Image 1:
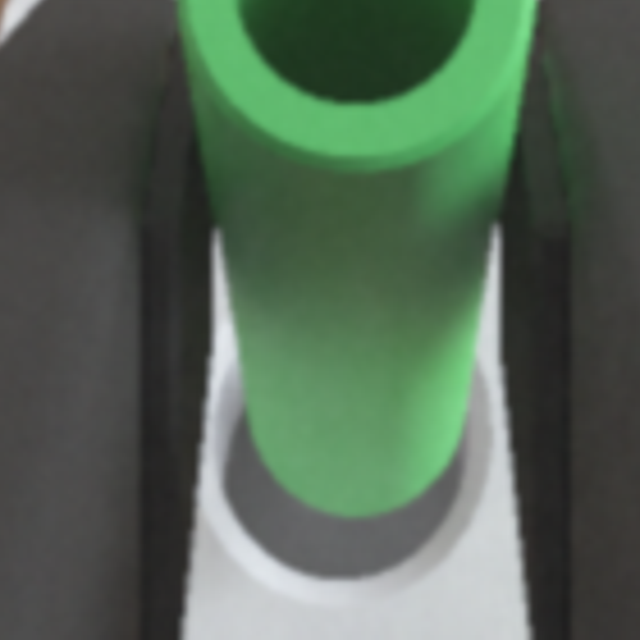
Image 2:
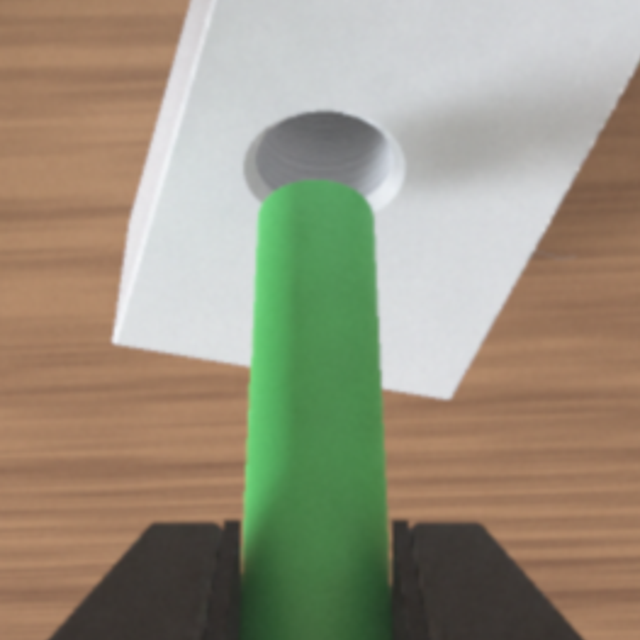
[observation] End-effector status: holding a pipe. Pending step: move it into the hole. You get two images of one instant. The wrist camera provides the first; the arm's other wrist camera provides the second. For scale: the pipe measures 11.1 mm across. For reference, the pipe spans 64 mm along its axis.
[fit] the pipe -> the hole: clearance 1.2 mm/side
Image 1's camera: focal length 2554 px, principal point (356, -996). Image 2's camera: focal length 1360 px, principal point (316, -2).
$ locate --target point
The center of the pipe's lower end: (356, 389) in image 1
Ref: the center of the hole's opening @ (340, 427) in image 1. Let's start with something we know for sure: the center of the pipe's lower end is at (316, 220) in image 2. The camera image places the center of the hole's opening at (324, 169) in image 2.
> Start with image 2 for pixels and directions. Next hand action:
It's lined up and straight, so push it straight in.
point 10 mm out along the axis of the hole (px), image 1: (339, 389)
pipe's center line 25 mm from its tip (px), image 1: (356, 272)
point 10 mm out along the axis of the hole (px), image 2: (324, 248)
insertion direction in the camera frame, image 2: [0.00, -0.62, 0.78]
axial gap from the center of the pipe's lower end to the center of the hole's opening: 6.0 mm
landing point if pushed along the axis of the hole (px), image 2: (316, 174)
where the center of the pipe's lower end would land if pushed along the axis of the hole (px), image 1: (356, 412)
